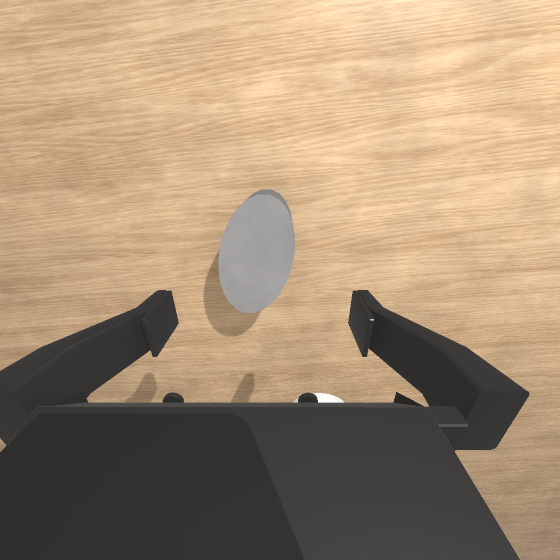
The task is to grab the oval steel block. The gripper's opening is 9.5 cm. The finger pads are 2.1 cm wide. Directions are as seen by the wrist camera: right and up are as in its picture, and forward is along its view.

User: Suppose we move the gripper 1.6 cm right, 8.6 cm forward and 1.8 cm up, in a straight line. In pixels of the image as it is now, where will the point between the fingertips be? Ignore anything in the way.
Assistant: (286, 276)

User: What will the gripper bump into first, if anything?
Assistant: The oval steel block
